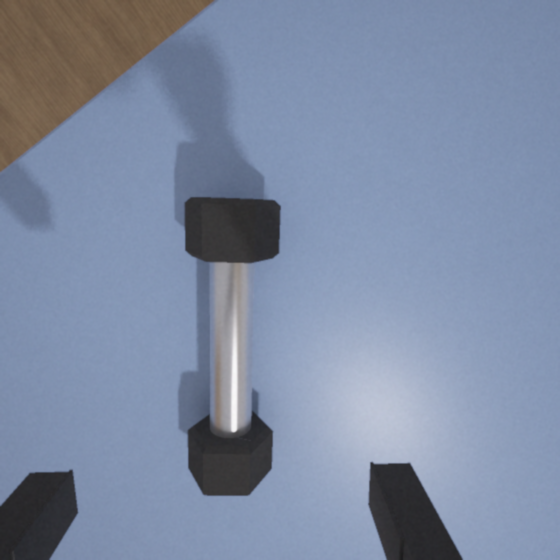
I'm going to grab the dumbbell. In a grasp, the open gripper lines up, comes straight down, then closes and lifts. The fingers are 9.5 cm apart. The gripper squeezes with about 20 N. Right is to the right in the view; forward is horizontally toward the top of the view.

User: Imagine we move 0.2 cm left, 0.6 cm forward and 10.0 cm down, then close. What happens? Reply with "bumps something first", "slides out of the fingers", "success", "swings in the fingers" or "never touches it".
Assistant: success
